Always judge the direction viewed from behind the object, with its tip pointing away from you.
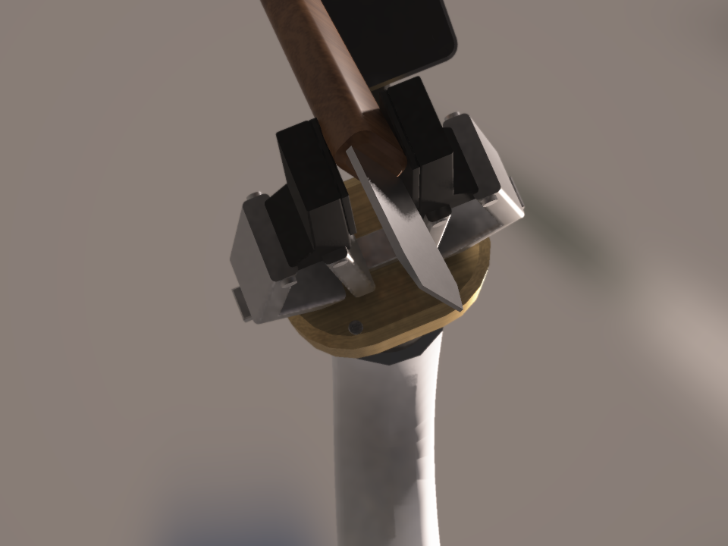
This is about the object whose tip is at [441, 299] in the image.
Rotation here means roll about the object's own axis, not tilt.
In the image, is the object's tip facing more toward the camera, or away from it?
Toward
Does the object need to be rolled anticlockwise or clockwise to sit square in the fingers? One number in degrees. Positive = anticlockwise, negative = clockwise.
30
